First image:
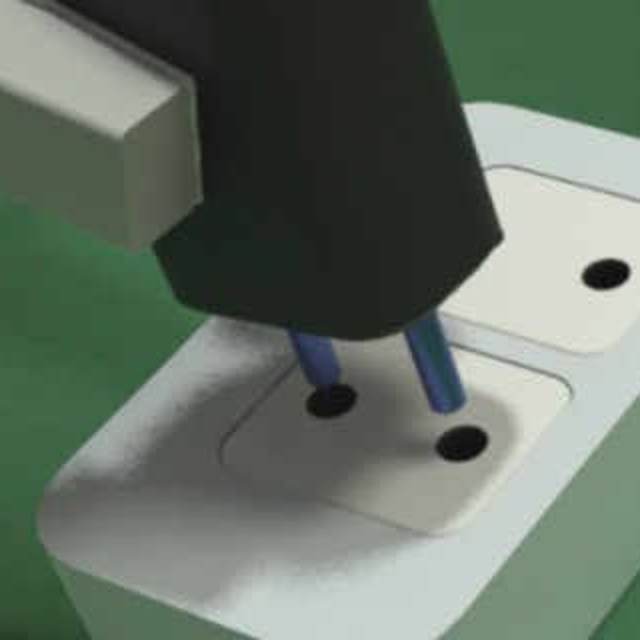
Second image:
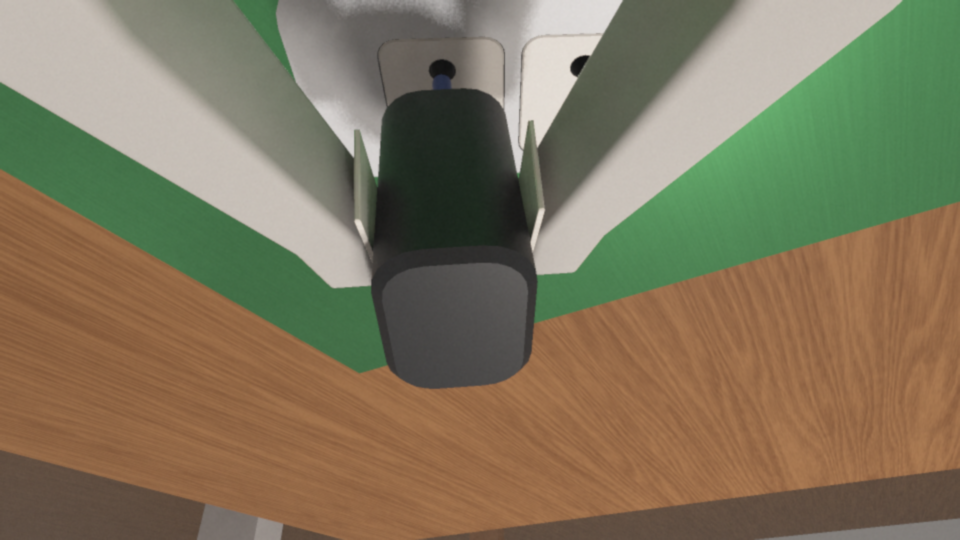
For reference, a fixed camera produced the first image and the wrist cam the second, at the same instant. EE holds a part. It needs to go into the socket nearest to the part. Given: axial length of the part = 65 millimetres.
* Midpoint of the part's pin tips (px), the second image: [444, 118]
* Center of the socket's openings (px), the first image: [395, 422]

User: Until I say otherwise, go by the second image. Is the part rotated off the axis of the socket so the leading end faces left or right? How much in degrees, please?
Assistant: Left, 3°
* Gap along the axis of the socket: 5.0 mm
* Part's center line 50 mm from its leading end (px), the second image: [453, 269]
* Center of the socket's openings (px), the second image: [445, 103]
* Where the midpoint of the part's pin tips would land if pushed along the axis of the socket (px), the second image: [444, 104]
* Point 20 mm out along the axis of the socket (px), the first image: [353, 289]
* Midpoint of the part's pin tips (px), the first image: [386, 392]
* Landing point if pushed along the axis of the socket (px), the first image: [396, 424]

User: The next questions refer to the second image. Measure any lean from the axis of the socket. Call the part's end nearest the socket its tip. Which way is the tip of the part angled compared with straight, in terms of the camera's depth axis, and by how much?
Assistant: Away from the camera, 9°
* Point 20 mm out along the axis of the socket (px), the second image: [443, 162]
